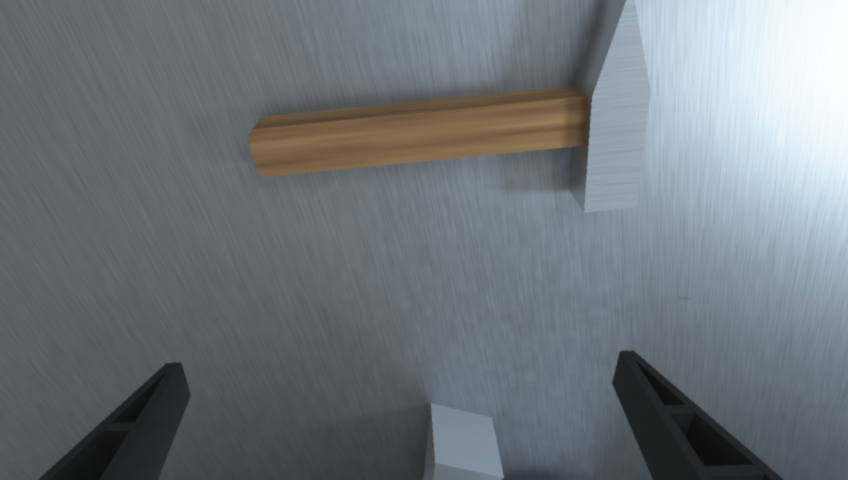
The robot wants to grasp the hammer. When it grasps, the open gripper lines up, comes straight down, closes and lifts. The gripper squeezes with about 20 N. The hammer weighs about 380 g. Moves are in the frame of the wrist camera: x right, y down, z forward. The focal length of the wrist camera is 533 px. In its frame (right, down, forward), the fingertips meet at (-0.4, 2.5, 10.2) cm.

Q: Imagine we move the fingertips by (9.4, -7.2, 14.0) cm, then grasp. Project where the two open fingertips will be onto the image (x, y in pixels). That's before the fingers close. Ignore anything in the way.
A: (533, 138) and (710, 136)

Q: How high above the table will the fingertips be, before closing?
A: 1.4 cm

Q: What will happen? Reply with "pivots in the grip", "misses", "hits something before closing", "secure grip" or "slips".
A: hits something before closing

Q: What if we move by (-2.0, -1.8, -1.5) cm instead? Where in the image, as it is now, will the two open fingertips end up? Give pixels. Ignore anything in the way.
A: (14, 290) and (525, 279)

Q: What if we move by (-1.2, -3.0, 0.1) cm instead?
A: (123, 218) and (550, 211)

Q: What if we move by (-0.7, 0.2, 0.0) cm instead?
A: (148, 387) and (579, 375)

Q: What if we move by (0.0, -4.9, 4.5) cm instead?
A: (260, 155) and (557, 152)

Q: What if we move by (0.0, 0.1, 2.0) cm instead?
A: (226, 359) and (584, 349)

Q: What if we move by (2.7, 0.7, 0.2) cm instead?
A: (330, 411) and (747, 398)

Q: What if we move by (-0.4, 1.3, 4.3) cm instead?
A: (243, 383) and (545, 375)

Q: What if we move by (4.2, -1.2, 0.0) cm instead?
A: (412, 315) and (834, 305)
